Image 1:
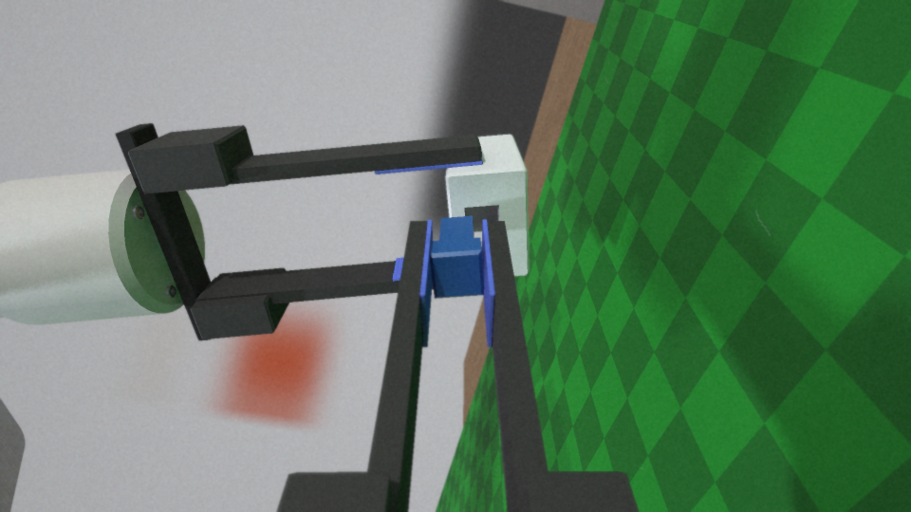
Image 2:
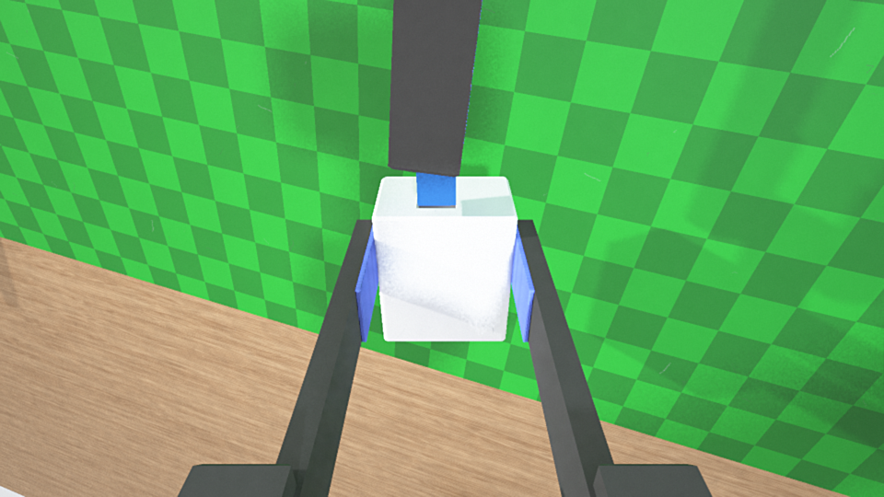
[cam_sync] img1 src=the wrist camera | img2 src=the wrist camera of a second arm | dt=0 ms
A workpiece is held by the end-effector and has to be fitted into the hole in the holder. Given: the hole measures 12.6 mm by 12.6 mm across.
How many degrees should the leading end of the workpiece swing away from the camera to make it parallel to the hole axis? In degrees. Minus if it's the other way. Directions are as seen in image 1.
-0.4
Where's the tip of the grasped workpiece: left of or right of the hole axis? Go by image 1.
Left
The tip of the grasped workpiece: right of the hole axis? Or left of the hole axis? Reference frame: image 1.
Left
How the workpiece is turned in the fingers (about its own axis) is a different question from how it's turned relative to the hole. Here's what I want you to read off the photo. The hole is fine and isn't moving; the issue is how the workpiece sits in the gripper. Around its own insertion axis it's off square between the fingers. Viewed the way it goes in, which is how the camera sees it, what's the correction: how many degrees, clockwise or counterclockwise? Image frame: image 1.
4.9 degrees clockwise
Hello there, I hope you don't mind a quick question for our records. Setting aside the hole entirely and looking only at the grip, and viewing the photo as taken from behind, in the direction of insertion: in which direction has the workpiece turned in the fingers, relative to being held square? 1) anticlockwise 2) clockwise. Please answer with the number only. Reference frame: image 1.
1
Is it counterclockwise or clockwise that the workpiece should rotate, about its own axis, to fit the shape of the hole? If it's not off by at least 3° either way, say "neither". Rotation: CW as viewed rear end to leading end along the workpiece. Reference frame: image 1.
neither
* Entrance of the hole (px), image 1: [482, 222]
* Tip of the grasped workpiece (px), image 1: [458, 231]
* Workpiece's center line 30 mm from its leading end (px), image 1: [457, 271]
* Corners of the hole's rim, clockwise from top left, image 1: [464, 207], [499, 204], [500, 236], [467, 238]
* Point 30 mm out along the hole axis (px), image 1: [486, 259]
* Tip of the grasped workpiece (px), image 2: [437, 196]
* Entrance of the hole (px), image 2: [436, 198]
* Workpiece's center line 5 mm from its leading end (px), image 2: [436, 181]
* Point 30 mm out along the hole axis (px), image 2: [435, 105]
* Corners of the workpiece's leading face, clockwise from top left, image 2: [419, 187], [455, 187], [456, 205], [417, 205]
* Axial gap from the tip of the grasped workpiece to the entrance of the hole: 5.7 mm
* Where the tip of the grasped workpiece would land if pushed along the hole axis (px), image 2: [437, 213]
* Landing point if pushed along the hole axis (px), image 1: [458, 224]
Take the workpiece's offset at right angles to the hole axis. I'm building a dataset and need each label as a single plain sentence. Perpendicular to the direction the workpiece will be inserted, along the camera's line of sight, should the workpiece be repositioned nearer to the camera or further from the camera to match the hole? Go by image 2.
It should be repositioned further from the camera.
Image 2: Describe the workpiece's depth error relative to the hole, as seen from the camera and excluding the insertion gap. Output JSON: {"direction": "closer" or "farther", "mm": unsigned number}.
{"direction": "closer", "mm": 9.1}
